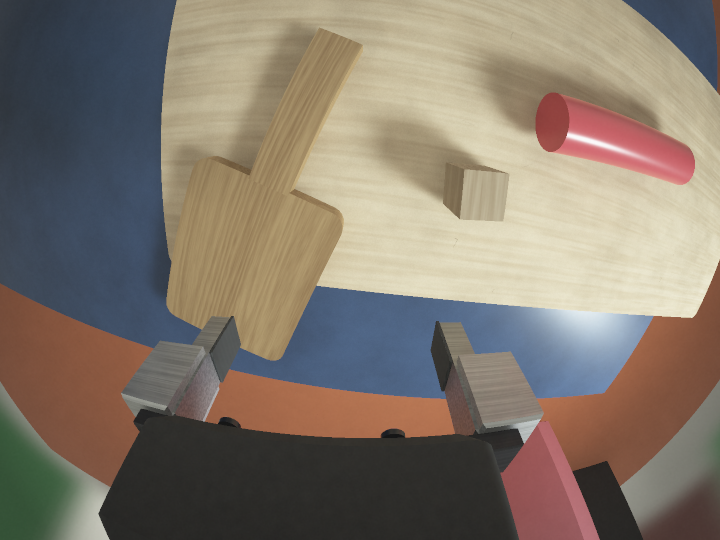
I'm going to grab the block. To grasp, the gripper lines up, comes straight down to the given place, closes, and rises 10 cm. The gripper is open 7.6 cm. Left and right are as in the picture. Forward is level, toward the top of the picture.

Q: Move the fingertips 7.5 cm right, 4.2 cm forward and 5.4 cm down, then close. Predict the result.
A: The fingers miss it, and close on air.
